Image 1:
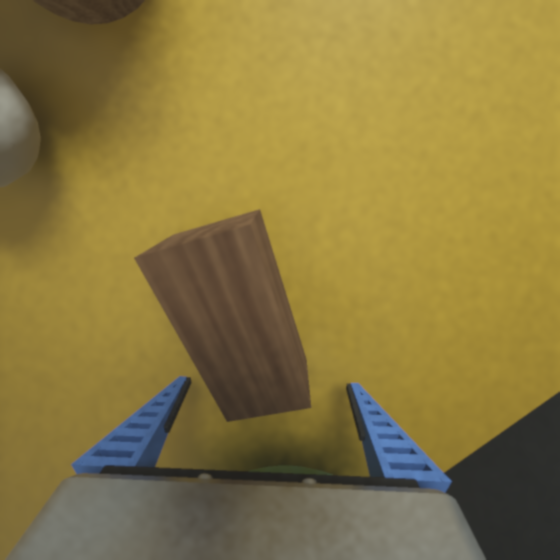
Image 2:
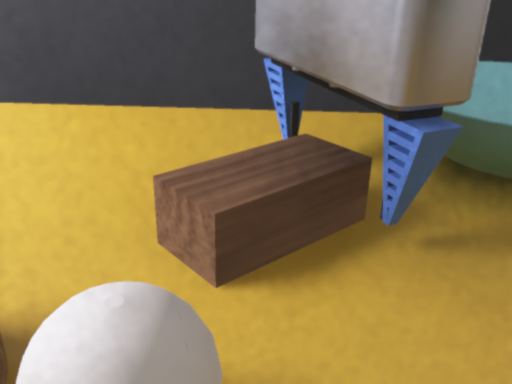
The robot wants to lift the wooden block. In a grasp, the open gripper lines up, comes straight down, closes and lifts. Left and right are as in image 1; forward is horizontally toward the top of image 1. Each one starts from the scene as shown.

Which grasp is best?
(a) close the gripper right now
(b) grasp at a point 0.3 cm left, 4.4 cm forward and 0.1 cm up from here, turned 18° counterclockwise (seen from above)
(b)

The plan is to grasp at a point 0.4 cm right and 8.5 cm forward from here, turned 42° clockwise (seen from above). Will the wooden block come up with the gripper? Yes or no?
No

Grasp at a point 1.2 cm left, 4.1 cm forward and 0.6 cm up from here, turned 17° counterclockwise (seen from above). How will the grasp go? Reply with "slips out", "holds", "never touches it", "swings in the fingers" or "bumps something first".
holds

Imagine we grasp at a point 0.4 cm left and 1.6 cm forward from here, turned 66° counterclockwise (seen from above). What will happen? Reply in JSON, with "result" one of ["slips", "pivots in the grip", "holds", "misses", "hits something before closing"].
{"result": "slips"}

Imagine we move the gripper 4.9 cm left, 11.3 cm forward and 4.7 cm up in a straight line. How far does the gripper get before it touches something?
All the way

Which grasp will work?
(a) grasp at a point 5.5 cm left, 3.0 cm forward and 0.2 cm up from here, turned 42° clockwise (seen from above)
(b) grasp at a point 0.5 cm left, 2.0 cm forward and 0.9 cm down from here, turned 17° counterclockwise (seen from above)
(b)

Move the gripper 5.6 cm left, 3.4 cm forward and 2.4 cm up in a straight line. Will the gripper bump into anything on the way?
Yes

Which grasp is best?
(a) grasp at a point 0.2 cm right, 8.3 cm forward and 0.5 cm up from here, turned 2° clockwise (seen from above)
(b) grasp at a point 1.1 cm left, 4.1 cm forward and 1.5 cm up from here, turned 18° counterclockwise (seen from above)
(b)

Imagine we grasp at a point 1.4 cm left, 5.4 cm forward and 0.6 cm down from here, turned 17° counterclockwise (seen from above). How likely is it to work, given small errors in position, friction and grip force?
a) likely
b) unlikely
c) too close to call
a

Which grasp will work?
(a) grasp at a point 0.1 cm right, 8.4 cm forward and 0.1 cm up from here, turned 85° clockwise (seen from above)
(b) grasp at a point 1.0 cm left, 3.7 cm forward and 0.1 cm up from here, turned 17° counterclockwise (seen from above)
(b)
